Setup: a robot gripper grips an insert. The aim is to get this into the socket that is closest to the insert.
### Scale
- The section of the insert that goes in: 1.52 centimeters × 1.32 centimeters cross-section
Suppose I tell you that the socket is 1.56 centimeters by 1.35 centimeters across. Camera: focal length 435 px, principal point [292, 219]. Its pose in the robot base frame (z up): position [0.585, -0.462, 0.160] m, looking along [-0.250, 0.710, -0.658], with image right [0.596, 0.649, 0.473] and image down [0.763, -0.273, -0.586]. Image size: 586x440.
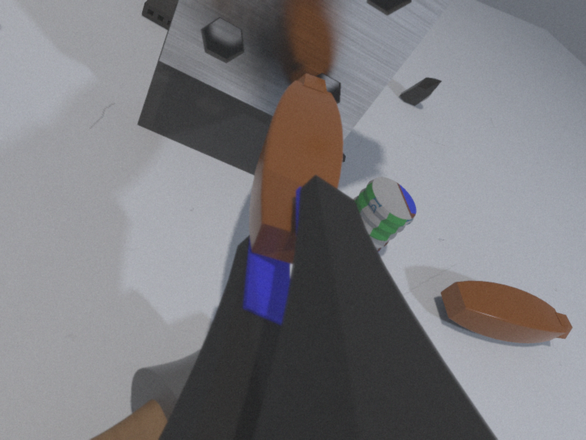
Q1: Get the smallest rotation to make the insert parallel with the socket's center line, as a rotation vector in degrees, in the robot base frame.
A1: [1, 1, 4]
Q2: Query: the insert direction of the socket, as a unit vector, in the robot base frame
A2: [-0.69, 0.72, 0.00]
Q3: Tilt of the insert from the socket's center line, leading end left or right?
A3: Right
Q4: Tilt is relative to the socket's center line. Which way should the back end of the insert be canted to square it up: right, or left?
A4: It should be canted right.
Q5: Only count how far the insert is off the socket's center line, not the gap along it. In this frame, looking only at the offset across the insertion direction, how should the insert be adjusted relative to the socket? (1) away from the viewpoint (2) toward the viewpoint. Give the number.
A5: 1
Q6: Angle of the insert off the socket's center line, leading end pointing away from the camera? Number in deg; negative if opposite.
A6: 3
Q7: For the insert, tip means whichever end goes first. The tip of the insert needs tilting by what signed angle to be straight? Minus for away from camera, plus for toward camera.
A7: +3°
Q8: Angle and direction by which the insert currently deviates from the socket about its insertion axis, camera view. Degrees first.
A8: 11° counterclockwise
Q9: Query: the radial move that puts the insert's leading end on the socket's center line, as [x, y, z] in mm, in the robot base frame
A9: [3.2, 3.1, 1.2]
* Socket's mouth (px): [321, 92]
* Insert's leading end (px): [309, 90]
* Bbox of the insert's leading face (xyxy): [292, 74, 327, 106]
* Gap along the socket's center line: 1 mm
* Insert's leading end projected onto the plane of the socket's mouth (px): [310, 90]
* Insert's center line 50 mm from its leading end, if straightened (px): [305, 176]
